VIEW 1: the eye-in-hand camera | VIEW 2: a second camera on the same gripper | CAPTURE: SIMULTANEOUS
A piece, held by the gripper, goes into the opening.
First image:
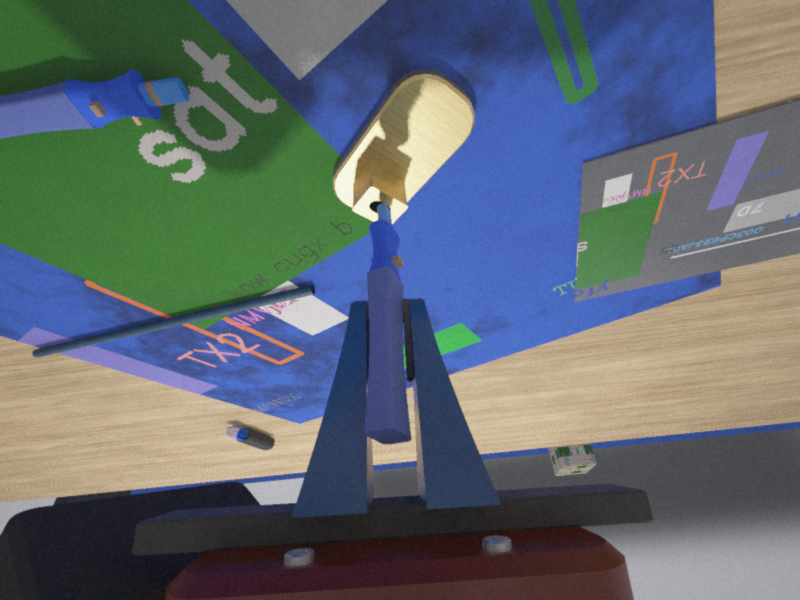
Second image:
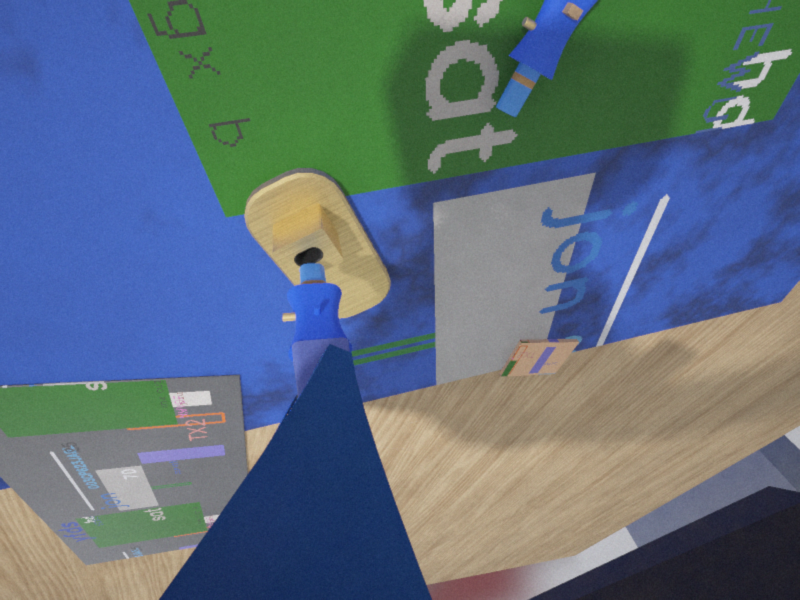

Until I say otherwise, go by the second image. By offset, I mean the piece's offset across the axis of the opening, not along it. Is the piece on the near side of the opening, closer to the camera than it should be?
No
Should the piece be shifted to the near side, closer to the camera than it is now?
Yes
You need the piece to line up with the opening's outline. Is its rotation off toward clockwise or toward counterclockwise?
It's off toward clockwise.
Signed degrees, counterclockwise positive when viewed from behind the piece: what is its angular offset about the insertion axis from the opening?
-29
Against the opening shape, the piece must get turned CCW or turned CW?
CCW
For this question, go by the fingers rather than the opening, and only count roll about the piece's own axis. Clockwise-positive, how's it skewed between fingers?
-24°
